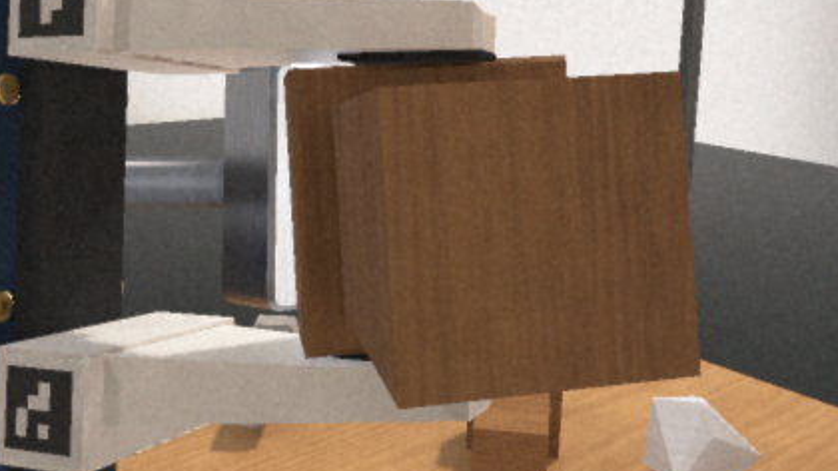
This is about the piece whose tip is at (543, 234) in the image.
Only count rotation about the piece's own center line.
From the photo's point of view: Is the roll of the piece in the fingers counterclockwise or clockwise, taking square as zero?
Counterclockwise

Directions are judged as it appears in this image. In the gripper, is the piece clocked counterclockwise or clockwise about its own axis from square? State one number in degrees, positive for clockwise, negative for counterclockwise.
-4.5

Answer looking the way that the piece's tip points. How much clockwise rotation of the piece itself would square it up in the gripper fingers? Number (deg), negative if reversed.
-4.5

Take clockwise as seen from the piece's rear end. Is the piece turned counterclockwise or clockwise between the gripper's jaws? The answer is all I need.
Clockwise
